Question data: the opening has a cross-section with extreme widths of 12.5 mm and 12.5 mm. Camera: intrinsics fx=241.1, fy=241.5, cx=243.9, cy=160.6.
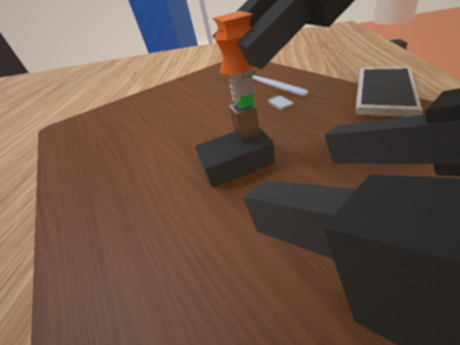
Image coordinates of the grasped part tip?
[244, 103]

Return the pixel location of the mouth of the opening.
[242, 106]

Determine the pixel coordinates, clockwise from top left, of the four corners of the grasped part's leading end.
[235, 103], [247, 99], [254, 104], [241, 108]

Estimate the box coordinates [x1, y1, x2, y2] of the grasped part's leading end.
[235, 99, 254, 108]

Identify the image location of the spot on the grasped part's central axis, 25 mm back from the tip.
[239, 70]

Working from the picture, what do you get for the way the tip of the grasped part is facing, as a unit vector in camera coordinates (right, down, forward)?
[0.14, 0.75, 0.65]

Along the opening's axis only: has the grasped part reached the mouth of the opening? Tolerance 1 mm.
Yes

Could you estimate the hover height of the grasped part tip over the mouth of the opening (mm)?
1

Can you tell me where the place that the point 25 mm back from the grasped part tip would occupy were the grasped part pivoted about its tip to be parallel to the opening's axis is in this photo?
[239, 70]

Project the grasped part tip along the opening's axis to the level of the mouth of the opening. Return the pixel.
[244, 104]

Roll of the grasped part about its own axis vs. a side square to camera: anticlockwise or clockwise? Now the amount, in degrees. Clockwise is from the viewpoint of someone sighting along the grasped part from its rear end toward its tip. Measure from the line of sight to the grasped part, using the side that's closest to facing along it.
Unclear from this view: probably between 9° anticlockwise and 42° anticlockwise. I'd look again from closer, or from another side.

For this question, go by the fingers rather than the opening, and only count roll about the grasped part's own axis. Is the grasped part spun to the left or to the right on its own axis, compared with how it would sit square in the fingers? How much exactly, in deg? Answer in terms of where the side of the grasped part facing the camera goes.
Unclear from this view: probably between 15° left and 18° right. A closer look or another angle would help.

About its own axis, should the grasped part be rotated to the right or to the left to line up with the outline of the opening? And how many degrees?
Can't tell exactly from this view: probably between 25° left and 8° right. I'd look again from closer, or from another side.

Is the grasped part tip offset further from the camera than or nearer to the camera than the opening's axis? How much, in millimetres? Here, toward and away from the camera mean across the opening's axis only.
2 mm further

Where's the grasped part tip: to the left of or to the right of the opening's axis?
Right
